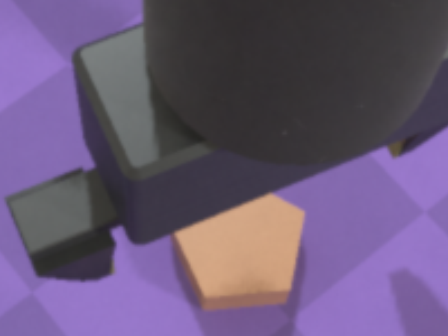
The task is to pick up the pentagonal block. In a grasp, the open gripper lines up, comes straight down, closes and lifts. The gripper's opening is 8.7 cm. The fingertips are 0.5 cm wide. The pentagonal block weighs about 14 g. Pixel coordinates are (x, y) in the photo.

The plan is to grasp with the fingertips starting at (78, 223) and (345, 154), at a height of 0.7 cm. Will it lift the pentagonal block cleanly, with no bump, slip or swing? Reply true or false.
false
